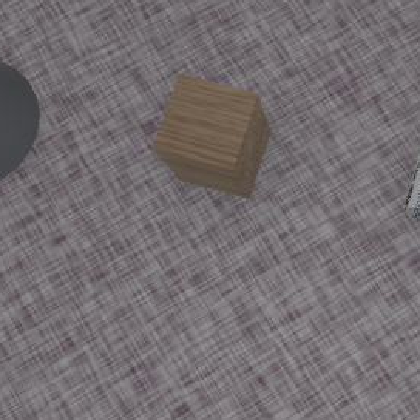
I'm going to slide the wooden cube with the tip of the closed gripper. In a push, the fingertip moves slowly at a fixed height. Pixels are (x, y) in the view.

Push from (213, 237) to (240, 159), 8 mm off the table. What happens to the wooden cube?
It slides, and turns counterclockwise by about 30° (seen from above).
